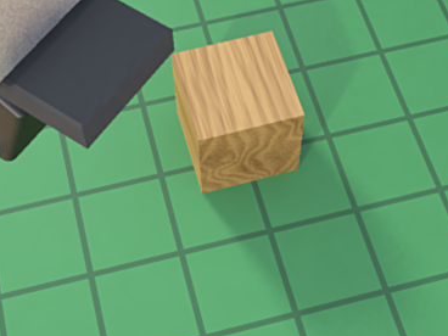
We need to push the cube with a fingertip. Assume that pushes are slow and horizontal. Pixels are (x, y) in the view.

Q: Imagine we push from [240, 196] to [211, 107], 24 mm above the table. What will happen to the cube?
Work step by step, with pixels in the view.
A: In the view, it goes mostly up.
The center of mass is at [236, 113]. Projected to the push's height, it's at [236, 104].
The push's line passes left of the center of mass.
Pushing up, left of the center of mass, turns it clockwise.
Answer: It slides, and turns clockwise by about 50° (seen from above).
